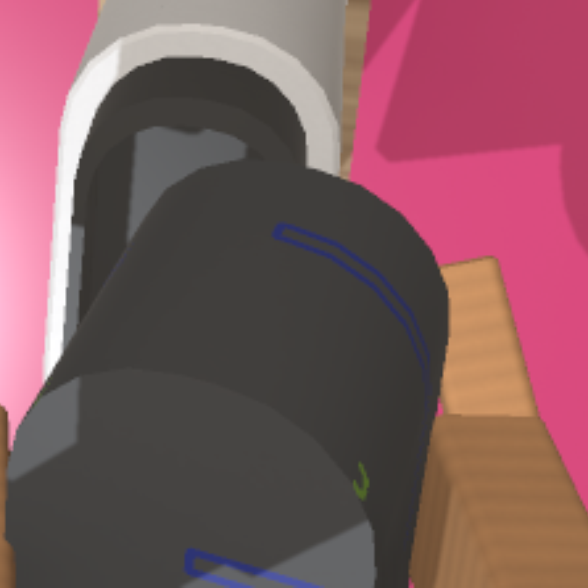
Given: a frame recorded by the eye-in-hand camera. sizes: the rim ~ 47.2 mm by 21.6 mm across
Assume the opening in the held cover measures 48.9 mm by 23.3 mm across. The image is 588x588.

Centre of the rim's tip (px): [175, 326]
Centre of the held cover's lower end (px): [273, 423]
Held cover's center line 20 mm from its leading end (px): [210, 573]
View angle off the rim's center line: 29 degrees
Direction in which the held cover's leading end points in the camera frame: [0.39, -0.38, 0.84]
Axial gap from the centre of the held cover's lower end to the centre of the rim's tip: 16.4 mm
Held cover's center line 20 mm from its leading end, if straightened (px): [261, 558]
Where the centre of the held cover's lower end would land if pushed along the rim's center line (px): [281, 333]

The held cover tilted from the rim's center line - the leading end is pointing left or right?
Right

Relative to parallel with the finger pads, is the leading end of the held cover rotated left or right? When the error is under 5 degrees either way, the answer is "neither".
Right

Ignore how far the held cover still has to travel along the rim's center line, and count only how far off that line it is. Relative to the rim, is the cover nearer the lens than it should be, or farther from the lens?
Nearer

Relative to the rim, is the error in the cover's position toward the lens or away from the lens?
Toward the lens

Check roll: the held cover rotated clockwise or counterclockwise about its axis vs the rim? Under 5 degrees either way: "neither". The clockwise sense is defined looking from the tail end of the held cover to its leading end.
neither

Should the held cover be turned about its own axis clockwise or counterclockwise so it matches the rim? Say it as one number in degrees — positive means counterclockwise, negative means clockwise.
+1

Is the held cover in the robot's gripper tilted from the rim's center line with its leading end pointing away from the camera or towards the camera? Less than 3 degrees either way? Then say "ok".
Towards

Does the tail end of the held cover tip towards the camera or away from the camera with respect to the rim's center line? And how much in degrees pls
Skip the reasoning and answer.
Away, 8 degrees

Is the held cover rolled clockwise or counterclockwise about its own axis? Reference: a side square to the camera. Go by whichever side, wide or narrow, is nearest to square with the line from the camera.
Counterclockwise
